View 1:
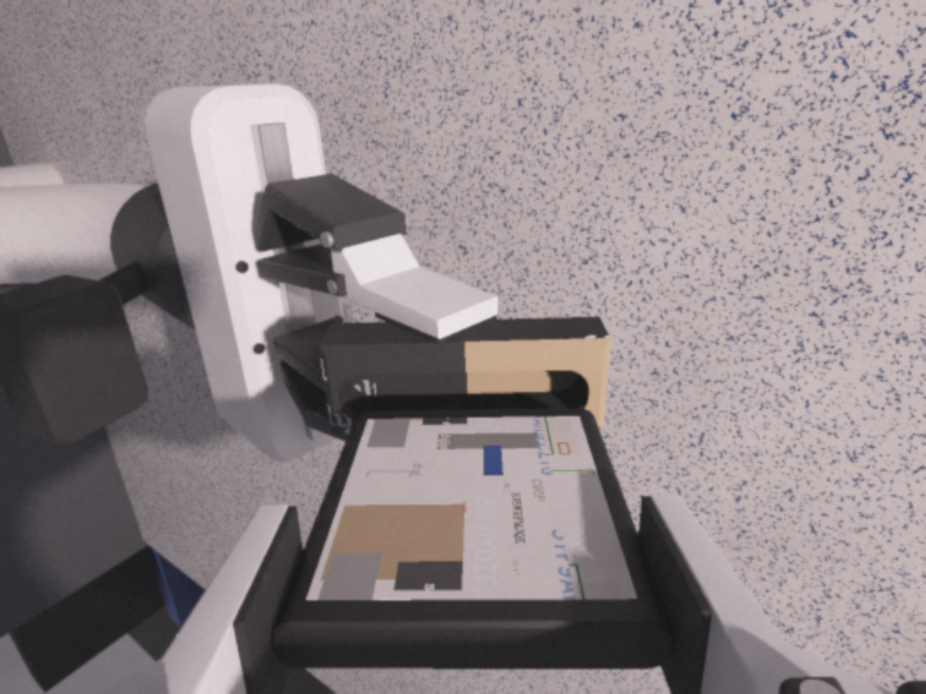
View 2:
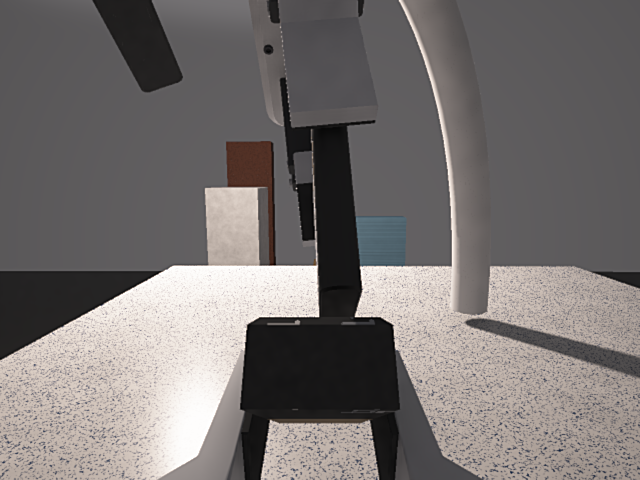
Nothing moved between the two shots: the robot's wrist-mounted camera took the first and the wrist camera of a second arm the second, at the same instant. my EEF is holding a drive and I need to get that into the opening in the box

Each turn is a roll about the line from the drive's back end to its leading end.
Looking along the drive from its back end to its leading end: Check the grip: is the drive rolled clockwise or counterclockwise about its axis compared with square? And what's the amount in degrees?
0°
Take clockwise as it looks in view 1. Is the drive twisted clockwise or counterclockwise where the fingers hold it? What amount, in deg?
0°
